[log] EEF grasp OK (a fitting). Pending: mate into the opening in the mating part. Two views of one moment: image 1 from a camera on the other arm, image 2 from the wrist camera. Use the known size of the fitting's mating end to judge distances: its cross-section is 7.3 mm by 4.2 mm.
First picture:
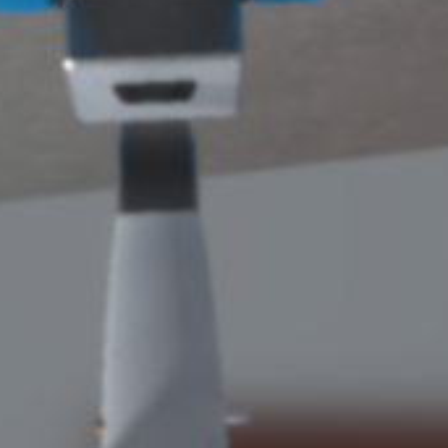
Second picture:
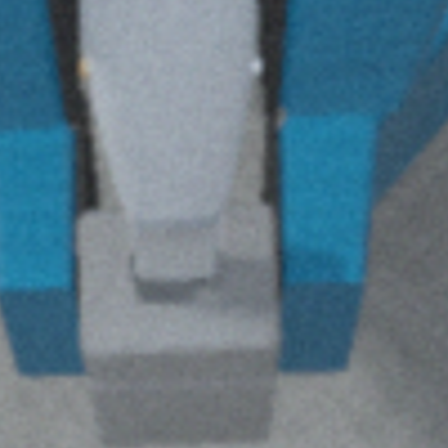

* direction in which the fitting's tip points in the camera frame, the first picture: [-0.01, -0.96, 0.28]
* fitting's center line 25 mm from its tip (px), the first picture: (163,399)
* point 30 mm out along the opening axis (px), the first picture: (163,416)
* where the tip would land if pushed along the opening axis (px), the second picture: (178,276)
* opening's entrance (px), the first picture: (155,92)
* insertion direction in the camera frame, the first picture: [-0.01, -0.96, 0.28]
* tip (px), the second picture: (177,256)
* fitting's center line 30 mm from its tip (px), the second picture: (169,39)
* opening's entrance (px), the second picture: (178,276)
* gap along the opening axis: 3.6 mm
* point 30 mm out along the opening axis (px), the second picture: (170,71)
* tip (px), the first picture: (156,128)
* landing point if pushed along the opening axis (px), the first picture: (155,92)
